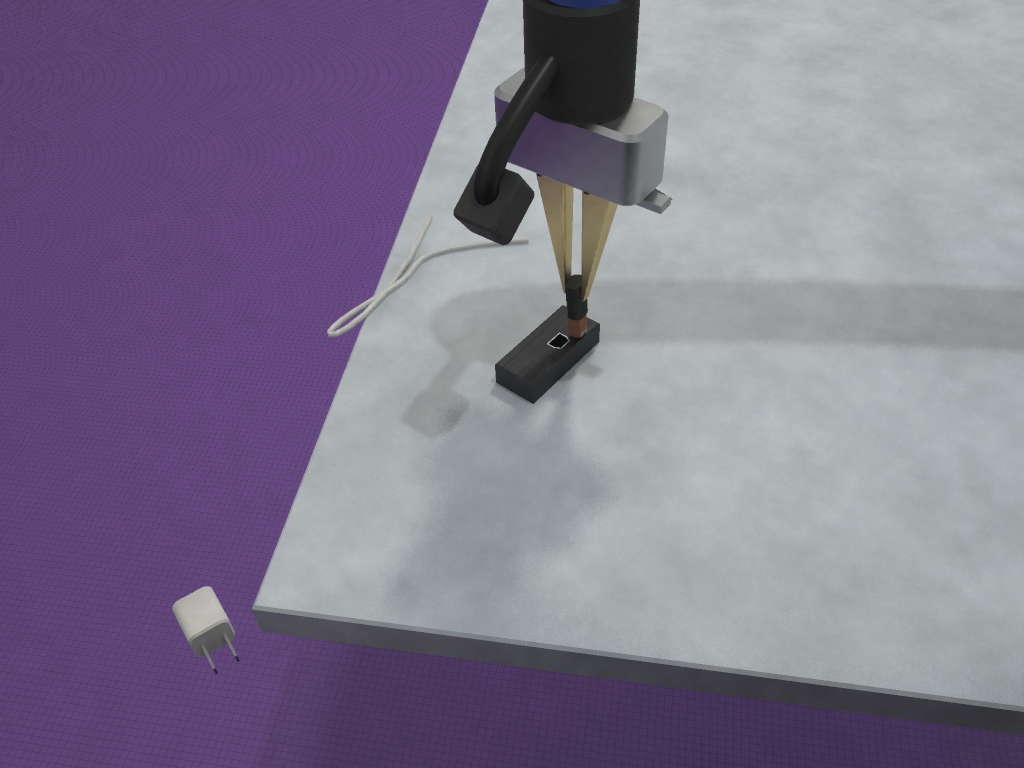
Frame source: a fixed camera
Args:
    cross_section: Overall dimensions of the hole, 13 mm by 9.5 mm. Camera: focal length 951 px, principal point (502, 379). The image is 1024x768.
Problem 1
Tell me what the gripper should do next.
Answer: Tilt the grasped item's tail end 4° right, pivoting on its tip. Twist it 3° clockwise, as seen from its tail end. Move the grasped item 14 mm left and 8 mm toward the camera. Then guide it straight in.

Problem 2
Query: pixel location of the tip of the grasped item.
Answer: (578, 332)

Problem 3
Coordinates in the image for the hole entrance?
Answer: (559, 341)

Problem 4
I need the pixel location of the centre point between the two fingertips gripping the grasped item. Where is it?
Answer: (576, 295)

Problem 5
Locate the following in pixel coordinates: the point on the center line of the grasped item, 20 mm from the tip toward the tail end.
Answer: (577, 311)

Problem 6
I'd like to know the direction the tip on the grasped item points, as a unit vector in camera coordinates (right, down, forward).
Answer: [0.11, 0.68, 0.72]

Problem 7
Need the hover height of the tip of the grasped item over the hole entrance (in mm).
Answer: 2

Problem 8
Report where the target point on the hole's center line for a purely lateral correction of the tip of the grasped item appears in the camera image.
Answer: (559, 339)

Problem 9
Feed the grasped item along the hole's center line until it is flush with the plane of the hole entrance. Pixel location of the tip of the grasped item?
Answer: (578, 333)
